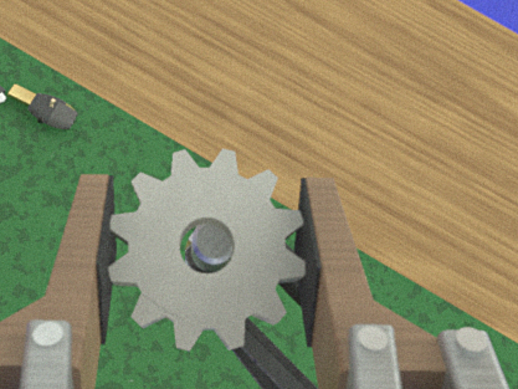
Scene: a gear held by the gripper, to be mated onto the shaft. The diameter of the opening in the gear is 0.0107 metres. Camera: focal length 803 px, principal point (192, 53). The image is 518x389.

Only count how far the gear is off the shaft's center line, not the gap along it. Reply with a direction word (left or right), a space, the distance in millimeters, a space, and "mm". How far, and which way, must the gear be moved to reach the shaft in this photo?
right 2 mm

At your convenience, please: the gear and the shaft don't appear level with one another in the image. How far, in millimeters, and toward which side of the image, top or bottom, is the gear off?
Toward the bottom, 4 mm

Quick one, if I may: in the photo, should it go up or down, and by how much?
Up, 4 mm
